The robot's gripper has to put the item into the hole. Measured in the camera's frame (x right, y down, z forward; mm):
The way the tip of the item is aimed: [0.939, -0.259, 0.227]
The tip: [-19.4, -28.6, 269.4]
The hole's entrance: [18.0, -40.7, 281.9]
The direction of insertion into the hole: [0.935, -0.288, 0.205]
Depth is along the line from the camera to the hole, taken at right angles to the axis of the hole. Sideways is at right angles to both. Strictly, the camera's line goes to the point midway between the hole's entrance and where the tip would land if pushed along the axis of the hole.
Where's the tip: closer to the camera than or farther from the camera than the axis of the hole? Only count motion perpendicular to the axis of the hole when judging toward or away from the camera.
Closer
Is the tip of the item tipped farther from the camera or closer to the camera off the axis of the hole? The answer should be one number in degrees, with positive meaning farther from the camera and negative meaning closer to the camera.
1
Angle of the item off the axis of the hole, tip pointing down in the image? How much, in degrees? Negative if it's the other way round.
2
